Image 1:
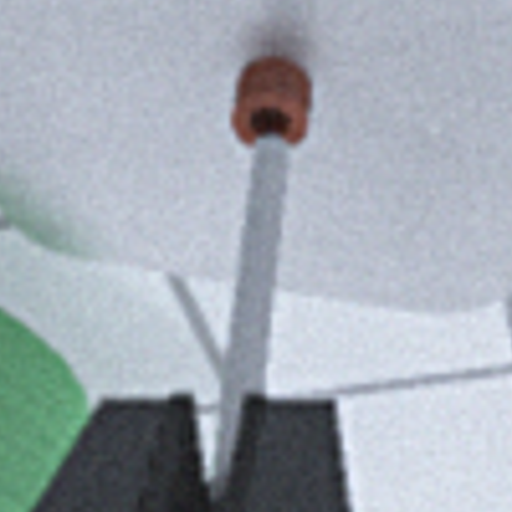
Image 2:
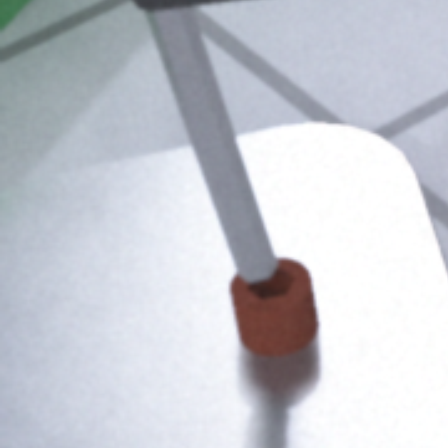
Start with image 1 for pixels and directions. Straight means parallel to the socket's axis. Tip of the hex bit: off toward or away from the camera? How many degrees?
Toward, 6°
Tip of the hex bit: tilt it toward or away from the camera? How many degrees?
Away, 6°
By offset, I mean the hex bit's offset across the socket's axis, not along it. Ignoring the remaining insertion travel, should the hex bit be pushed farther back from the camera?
No.
